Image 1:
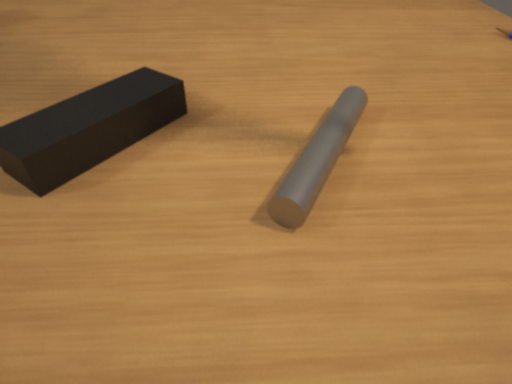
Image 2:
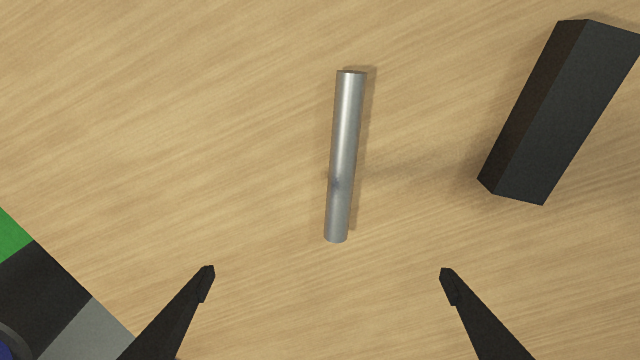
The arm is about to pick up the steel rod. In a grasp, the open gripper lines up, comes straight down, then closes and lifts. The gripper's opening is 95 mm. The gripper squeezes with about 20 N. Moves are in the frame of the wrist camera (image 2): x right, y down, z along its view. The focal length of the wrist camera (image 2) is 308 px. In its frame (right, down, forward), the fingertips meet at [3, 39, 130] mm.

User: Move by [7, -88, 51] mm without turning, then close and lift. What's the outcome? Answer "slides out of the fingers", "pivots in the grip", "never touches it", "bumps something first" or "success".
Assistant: success
